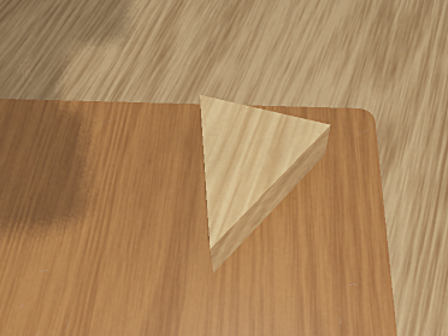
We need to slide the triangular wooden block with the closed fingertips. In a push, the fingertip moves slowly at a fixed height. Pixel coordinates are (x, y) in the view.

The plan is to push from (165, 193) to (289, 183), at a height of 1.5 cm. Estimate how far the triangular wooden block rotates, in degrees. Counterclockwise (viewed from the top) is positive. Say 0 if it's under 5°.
51
